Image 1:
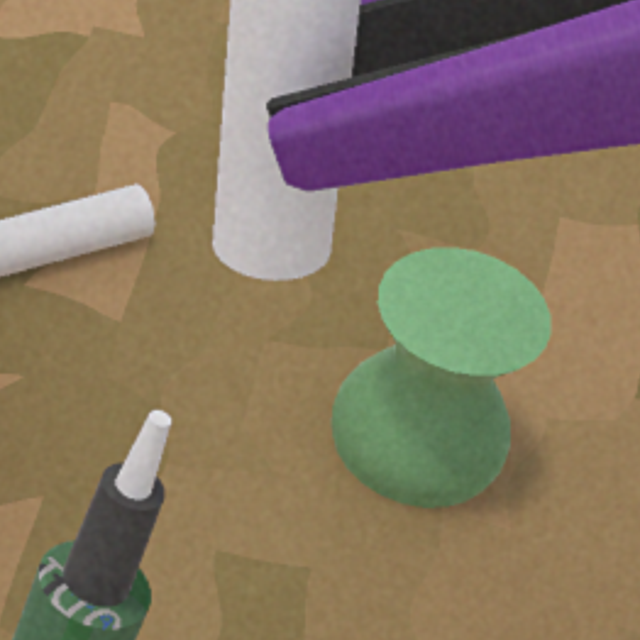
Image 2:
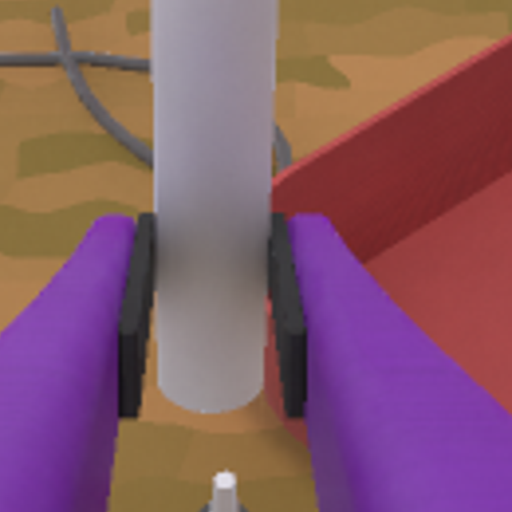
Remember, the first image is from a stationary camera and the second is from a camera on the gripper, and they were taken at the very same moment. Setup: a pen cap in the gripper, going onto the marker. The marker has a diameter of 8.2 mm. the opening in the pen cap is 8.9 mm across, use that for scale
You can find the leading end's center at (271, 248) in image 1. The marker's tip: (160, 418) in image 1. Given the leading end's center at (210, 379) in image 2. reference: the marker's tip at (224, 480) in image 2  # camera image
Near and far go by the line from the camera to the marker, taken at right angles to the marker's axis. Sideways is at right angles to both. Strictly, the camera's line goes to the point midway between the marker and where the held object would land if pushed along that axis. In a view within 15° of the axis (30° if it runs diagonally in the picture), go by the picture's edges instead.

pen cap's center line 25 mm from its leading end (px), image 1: (292, 26)
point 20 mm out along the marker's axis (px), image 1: (215, 279)
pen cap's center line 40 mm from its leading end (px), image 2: (214, 51)
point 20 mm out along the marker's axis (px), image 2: (226, 386)
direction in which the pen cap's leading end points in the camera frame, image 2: [0.01, 0.81, 0.58]
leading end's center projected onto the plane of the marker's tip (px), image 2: (209, 506)
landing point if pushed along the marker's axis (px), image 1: (192, 438)
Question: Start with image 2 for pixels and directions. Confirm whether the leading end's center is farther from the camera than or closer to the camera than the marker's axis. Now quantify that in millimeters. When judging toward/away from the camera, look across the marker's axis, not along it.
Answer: closer, 4 mm
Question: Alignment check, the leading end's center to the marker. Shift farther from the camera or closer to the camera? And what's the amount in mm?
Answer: farther, 4 mm
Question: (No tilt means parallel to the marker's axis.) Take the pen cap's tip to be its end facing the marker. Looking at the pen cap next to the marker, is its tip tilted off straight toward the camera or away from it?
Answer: Its tip is tilted off toward the camera.
